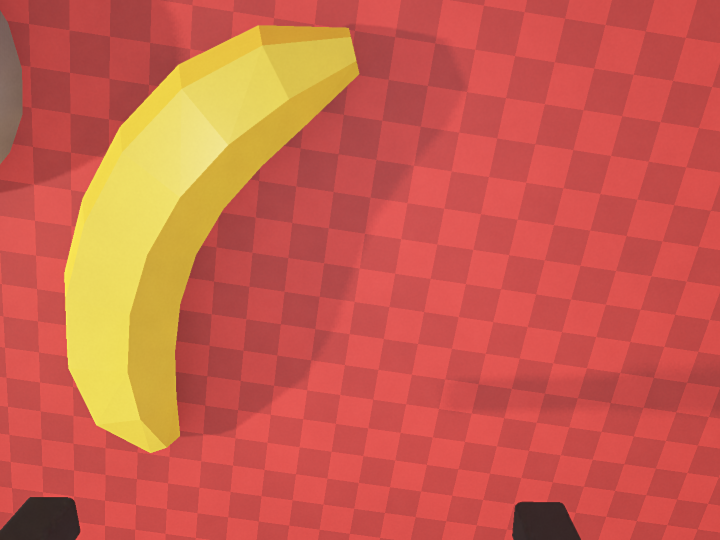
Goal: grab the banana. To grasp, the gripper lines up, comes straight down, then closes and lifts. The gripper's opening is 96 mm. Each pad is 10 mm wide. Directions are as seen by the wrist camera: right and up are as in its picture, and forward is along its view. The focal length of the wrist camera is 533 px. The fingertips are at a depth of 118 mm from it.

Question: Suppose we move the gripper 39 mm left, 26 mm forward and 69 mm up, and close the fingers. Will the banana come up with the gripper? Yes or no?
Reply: Yes
